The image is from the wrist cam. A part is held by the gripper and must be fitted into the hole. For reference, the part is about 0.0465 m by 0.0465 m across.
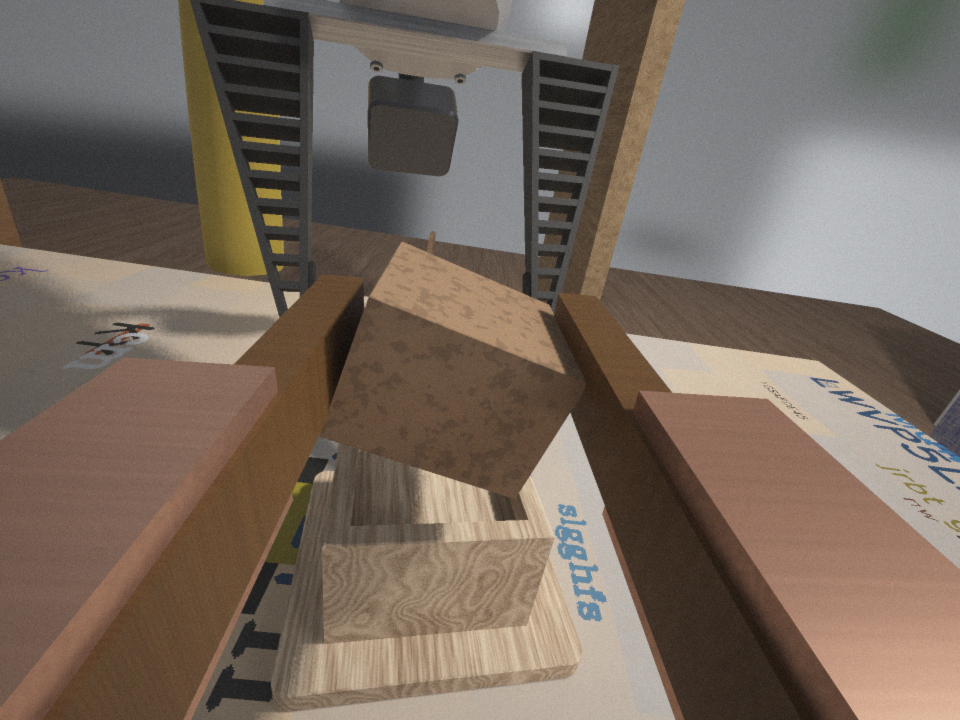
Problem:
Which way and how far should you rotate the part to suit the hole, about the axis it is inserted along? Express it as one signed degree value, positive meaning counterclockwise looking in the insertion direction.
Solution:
+8°
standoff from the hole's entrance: 26.1 mm
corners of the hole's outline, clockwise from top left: (360, 416), (493, 418), (528, 519), (349, 526)
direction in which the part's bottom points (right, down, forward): [-0.41, 0.82, 0.40]
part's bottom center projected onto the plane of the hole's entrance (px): (420, 484)

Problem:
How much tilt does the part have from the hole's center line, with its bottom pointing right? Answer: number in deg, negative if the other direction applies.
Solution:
-16

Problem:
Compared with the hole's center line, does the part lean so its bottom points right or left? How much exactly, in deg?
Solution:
left, 16 degrees

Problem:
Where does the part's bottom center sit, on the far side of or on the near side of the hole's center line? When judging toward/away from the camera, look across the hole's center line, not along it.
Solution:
near side
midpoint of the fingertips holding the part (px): (459, 315)
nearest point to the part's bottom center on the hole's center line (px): (444, 393)

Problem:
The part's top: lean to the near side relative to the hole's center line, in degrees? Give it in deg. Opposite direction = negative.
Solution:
-1
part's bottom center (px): (429, 412)
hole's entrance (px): (435, 462)

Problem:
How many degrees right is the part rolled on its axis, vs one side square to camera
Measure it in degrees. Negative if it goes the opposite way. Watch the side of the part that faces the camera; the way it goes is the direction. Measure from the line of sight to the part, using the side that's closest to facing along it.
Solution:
10
